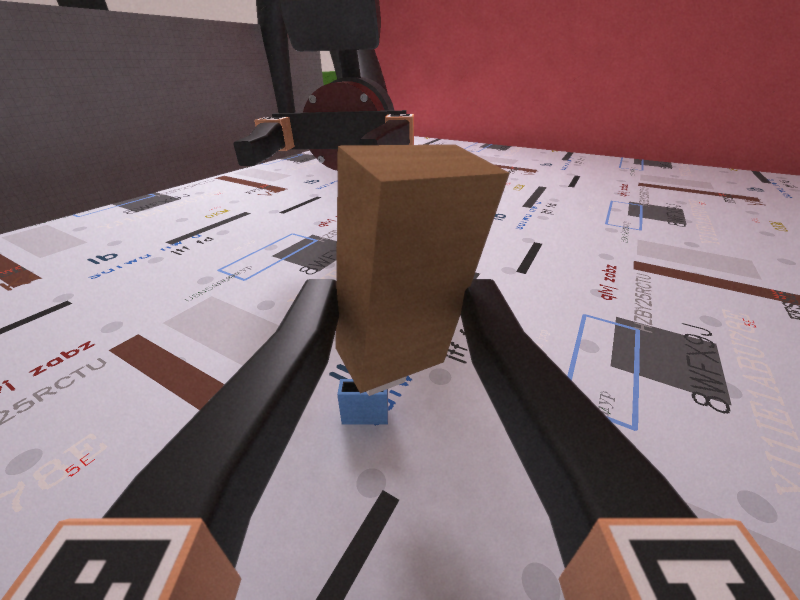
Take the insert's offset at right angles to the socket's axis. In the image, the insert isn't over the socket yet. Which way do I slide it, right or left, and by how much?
Left, 7.8 mm
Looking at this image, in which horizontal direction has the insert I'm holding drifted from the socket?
To the right.
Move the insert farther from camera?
Yes
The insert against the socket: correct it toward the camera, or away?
away
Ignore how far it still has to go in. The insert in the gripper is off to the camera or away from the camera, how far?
To the camera, 10.8 mm.
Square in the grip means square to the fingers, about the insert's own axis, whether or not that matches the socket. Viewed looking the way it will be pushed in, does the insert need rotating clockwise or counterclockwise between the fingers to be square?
clockwise
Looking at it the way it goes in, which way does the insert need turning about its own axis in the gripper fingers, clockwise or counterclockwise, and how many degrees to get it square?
30° clockwise
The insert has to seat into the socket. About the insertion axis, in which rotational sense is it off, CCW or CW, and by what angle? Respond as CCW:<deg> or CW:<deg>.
CCW:30
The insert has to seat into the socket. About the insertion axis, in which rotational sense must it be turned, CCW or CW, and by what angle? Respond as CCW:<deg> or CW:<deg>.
CW:30
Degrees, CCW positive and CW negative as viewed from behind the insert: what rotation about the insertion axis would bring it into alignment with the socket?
-30°
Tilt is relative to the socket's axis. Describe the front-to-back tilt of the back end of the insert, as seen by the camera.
Leaning toward the camera
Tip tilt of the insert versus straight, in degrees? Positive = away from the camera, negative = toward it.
+5°
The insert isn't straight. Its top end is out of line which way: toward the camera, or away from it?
toward
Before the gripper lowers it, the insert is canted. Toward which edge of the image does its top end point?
Right
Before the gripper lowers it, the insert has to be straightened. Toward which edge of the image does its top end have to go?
Left
